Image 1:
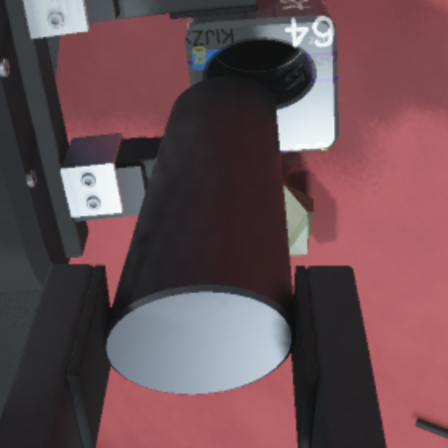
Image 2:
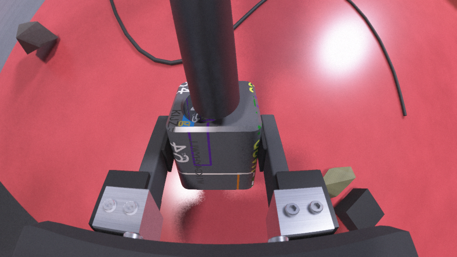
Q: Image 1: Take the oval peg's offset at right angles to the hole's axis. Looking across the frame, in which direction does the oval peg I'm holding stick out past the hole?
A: To the left.

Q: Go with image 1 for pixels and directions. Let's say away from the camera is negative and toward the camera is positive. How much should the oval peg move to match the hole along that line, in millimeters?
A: +6.6 mm

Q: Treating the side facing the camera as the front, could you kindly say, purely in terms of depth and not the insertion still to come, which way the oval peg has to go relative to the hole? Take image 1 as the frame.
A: Toward the front

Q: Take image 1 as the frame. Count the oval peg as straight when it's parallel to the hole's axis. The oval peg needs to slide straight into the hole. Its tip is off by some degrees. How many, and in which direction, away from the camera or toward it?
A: 6 degrees, away from the camera.

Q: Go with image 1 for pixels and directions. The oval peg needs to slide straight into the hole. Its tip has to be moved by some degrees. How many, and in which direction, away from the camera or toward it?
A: 6 degrees, toward the camera.

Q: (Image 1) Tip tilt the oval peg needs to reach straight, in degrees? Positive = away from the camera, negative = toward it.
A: -6°

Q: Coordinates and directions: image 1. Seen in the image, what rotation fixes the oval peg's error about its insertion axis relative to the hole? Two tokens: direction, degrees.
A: clockwise 5

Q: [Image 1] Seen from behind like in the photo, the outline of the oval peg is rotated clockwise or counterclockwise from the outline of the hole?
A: counterclockwise

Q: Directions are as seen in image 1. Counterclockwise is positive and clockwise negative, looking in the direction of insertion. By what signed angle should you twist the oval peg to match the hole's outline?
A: -5°

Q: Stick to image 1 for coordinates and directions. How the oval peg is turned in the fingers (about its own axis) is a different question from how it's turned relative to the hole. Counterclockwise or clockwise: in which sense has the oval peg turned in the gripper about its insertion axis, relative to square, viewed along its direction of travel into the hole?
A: Counterclockwise

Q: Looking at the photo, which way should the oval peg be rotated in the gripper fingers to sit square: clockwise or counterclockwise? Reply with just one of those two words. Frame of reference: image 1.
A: clockwise
